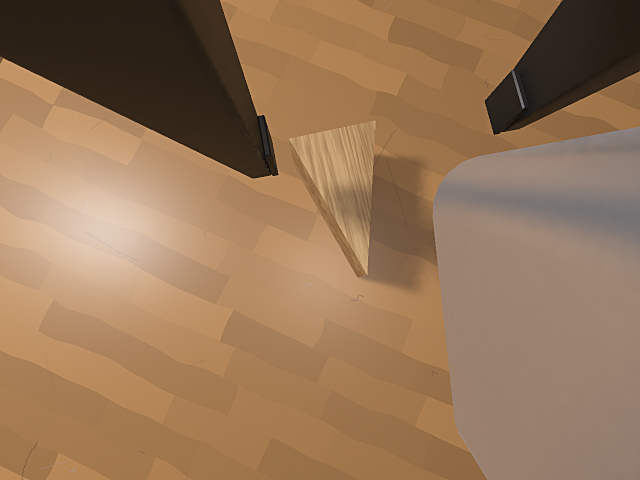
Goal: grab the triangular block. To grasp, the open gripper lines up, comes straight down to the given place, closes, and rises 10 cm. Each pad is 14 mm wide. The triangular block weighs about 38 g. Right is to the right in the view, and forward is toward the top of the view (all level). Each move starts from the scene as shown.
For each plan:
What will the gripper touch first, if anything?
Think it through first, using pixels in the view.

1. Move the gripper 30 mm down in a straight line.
Path of the gripper's tip: [382, 137] to [371, 165]
Height above the table: 77 mm to 47 mm
Nothing is in the way.
Answer: Nothing

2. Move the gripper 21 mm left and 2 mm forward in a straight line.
Path of the gripper's tip: [382, 137] to [325, 131]
Height above the table: 77 mm to 77 mm
Nothing is in the way.
Answer: Nothing
